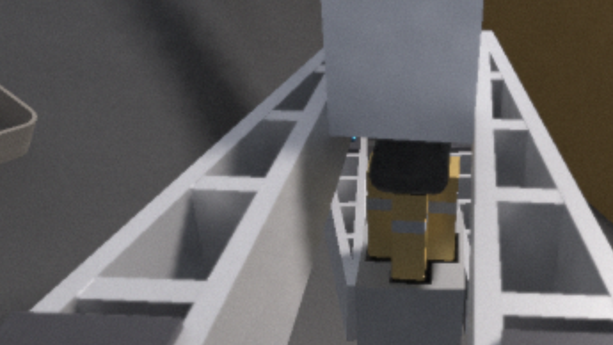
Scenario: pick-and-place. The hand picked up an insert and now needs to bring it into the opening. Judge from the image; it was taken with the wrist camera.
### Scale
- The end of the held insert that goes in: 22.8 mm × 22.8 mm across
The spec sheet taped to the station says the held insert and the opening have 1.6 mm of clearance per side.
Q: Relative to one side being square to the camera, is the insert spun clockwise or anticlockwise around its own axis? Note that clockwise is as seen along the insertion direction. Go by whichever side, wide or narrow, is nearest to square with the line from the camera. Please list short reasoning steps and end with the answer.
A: Across its tip, its midline runs from (372, 245) to (452, 249)
Square to the camera, that would run from (372, 247) to (452, 246)
So it's rolled about 5° clockwise
Final answer: clockwise
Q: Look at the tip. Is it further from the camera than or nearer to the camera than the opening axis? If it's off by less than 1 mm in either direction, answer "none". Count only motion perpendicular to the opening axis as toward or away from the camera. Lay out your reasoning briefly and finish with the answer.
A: Tip at (412, 247), opening at (413, 247)
Gap along the axis ≈ 4.6 mm
Pushed straight in, it lands at (412, 259)
Its miss has a component of 12.7 px nearer to the camera
Scale that way ≈ 2.73 px/mm
Offset = 12.7 / 2.73 = 4.7 mm
Final answer: nearer
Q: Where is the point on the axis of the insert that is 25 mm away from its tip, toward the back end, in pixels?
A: (413, 174)
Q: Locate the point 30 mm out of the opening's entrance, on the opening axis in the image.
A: (414, 161)
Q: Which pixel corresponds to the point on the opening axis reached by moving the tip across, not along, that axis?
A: (413, 234)
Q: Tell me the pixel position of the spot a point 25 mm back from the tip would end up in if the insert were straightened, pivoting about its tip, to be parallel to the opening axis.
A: (413, 174)
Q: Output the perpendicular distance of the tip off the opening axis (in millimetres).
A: 4.6
